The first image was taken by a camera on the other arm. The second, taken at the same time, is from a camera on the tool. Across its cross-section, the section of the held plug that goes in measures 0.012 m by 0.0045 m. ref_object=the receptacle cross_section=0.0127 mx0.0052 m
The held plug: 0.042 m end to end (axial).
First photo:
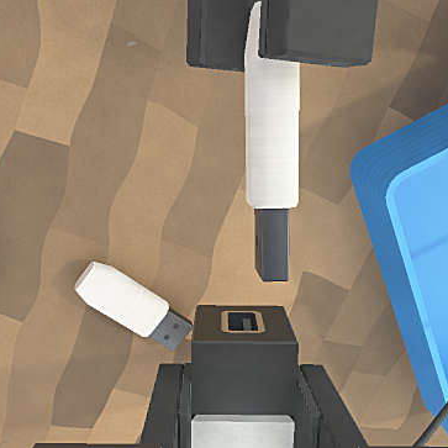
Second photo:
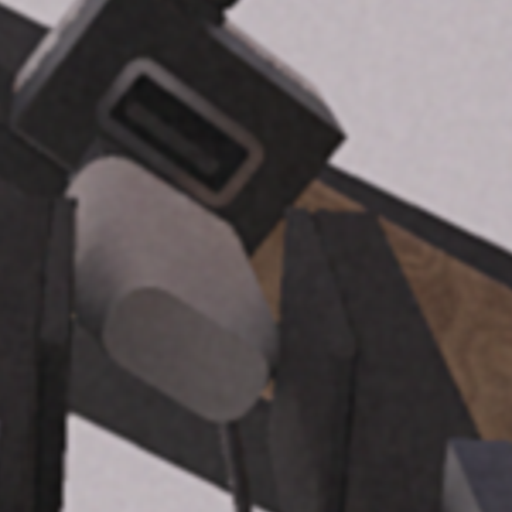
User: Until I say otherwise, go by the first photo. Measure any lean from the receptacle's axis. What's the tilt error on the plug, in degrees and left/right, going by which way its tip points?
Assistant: 2° right

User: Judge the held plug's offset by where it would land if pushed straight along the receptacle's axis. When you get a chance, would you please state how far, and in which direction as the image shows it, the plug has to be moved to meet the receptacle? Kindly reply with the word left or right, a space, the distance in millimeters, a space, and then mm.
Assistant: left 4.9 mm

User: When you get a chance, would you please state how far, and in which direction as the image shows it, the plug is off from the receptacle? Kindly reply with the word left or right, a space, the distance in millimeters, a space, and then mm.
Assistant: right 4.9 mm

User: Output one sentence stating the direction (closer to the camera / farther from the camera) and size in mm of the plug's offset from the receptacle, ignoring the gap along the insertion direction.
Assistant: The plug is 0.7 mm closer to the camera.

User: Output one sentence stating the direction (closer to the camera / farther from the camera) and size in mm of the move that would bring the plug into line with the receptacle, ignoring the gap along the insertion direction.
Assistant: Move it 0.7 mm farther from the camera.

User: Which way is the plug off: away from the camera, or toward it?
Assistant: toward
